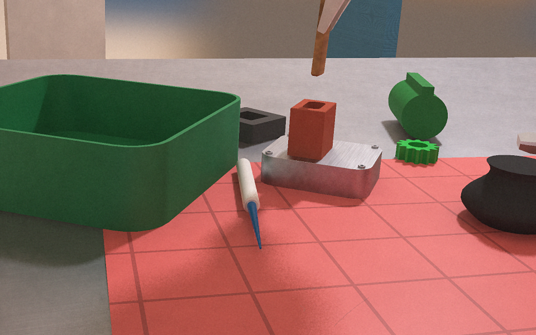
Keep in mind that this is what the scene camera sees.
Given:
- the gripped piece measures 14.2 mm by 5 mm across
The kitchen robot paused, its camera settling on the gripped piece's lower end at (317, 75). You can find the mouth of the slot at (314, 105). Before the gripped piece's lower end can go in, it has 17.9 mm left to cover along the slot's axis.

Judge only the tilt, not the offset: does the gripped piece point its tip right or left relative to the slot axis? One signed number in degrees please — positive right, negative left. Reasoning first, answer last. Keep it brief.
Tip at (317, 75)
20 mm back along its center line: (321, 41)
If it were straight, that would be at (320, 41)
The difference has a component of 1.8 px right
At about 1.71 px/mm, that's 1.8 / 1.71 = 1.1 mm
Its back end leans asin(1.1 / 20) = 3° that way, so its tip points left
Answer: -3

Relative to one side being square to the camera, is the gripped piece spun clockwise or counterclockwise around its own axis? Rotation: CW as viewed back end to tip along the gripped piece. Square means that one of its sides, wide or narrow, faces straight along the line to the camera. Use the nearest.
clockwise

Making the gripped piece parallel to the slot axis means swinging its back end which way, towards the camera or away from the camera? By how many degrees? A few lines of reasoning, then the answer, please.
If it were straight, the gripped piece would be seen about 80° from end-on
It's seen about 82° from end-on
Its back end leans 82 - 80 = 2° away from the camera, so its tip points towards the camera
Answer: 2 degrees towards

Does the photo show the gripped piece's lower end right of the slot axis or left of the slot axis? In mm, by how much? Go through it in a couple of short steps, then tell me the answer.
Tip at (317, 75), slot at (314, 105)
Gap along the axis ≈ 17.9 mm
Pushed straight in, it lands at (314, 104)
Its miss has a component of 0.6 px right
Scale that way ≈ 1.66 px/mm
Offset = 0.6 / 1.66 = 0.4 mm
Answer: 0.4 mm right

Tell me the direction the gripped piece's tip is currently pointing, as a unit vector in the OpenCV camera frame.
[-0.11, 0.95, 0.28]

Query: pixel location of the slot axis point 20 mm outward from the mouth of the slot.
(316, 72)

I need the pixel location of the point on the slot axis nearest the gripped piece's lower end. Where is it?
(316, 75)

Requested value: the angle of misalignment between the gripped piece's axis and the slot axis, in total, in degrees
4
